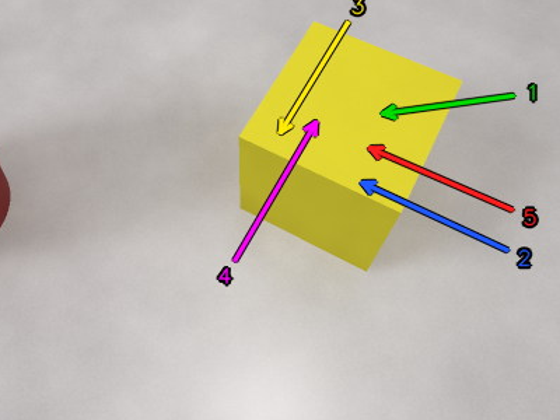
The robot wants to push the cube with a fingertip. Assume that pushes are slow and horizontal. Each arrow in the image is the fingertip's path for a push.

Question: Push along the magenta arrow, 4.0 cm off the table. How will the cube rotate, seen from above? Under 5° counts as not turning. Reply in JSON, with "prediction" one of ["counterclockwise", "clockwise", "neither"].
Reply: {"prediction": "clockwise"}
